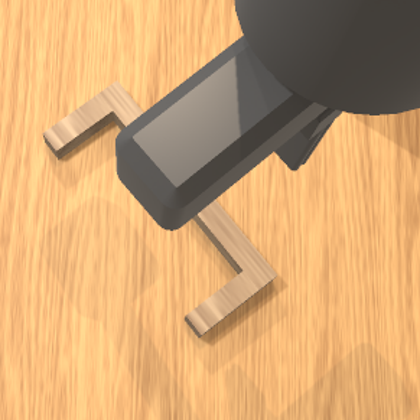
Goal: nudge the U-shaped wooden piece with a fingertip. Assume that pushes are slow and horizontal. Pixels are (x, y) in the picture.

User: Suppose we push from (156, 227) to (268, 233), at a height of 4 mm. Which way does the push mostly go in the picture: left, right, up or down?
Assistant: right

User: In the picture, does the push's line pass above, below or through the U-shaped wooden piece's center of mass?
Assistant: Below it

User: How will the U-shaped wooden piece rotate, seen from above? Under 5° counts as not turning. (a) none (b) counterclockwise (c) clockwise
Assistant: b
